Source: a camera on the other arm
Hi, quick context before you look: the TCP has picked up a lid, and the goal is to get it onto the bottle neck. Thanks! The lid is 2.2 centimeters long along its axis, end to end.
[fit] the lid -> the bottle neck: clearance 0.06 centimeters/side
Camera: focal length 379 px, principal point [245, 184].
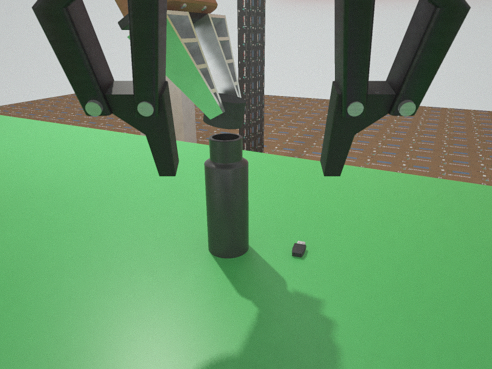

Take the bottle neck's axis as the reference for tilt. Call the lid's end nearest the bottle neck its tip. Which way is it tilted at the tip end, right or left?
left
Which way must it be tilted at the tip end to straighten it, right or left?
right
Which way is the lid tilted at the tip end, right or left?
Left
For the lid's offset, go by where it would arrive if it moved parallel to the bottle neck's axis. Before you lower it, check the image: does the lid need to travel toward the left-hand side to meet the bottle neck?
No
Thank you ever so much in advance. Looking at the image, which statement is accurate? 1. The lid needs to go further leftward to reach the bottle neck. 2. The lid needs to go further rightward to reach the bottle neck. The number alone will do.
2
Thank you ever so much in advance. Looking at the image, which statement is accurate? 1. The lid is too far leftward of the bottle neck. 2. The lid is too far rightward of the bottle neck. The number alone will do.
1
